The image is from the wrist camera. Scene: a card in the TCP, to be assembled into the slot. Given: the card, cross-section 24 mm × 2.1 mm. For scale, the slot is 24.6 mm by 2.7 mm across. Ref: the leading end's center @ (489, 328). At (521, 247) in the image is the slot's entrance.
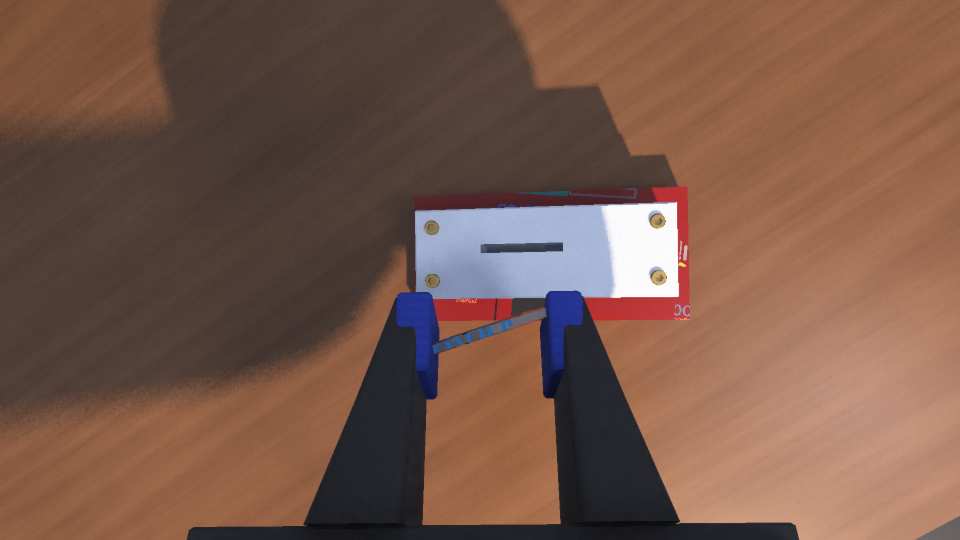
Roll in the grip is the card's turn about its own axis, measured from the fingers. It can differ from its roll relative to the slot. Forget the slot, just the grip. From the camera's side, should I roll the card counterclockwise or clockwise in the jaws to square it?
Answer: clockwise
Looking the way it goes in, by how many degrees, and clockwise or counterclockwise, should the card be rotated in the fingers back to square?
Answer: It should be rotated 18° clockwise back to square.
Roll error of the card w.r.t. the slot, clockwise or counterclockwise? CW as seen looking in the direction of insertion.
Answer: counterclockwise
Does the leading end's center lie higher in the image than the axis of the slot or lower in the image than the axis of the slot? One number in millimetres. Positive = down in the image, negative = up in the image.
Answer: 21.7
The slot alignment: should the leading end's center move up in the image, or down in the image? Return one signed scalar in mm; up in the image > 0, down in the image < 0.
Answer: 21.7
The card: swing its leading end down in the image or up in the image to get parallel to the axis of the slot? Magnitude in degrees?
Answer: 4 degrees up
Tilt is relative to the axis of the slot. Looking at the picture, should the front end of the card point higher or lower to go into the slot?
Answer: higher
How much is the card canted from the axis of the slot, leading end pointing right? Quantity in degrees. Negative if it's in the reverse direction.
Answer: -8
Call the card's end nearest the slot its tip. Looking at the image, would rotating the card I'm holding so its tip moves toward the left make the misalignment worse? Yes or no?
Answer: Yes
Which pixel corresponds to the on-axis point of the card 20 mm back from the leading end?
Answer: (489, 329)
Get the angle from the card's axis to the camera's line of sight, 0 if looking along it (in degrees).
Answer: 1
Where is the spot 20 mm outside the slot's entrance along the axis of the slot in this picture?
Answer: (514, 243)
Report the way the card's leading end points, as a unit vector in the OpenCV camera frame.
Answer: [0.01, 0.08, 1.00]
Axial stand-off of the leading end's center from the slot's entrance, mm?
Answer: Hard to tell when looking along the axis: about 18 to 35 mm. A look from the side would help.
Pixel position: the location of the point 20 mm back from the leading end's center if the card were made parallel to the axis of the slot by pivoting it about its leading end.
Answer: (476, 336)
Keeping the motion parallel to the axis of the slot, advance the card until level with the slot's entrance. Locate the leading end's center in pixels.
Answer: (501, 320)
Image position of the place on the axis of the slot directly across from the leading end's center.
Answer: (512, 242)
